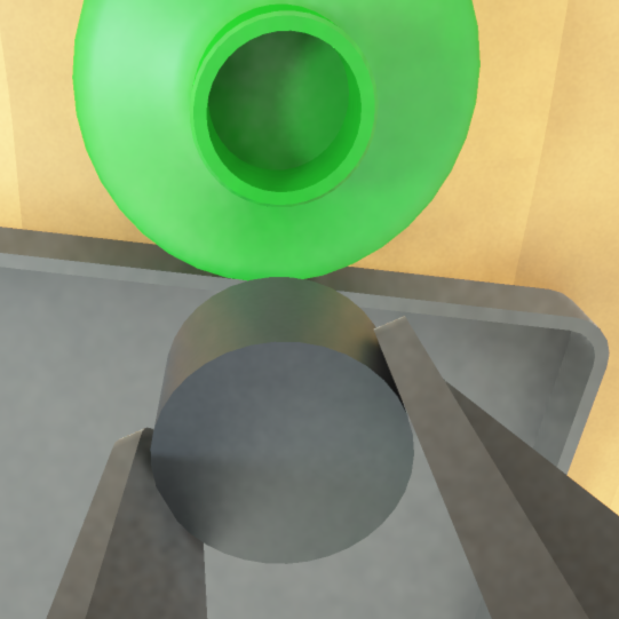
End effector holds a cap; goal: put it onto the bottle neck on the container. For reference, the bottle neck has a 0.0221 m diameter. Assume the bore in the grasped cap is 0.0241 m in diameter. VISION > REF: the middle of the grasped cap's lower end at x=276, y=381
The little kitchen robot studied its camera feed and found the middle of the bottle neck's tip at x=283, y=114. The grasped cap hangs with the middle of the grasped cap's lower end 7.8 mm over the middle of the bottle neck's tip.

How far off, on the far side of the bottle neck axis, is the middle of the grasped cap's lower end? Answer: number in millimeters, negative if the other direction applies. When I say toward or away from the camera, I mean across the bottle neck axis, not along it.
30.3
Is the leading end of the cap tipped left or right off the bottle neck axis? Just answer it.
Right
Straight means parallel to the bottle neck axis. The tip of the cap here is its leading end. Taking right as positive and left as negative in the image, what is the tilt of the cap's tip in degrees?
2°
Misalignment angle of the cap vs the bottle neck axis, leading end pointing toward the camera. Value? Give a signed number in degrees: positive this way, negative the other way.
0
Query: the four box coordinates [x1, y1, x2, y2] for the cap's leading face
[165, 276, 388, 474]
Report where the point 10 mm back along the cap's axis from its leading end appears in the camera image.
x=279, y=421
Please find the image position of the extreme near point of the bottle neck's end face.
x=268, y=17
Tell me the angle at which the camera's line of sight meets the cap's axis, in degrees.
27
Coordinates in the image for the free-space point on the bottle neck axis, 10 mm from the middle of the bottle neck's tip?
x=289, y=131
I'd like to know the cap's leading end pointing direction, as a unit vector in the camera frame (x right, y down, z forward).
[0.03, -0.49, 0.87]
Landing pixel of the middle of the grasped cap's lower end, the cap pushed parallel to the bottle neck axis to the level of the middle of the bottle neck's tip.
x=273, y=355
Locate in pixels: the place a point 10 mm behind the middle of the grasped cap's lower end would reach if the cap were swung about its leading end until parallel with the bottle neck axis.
x=281, y=420
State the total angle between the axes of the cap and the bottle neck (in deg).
2
